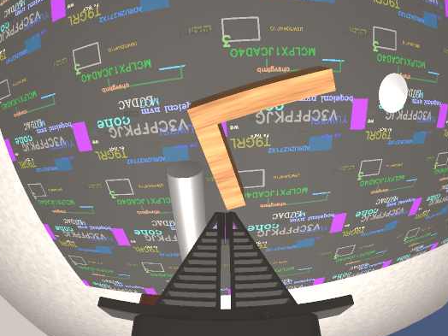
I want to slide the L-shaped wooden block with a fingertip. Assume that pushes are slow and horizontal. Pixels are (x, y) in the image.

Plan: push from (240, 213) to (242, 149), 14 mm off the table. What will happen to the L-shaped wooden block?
It slides along with almost no turn.
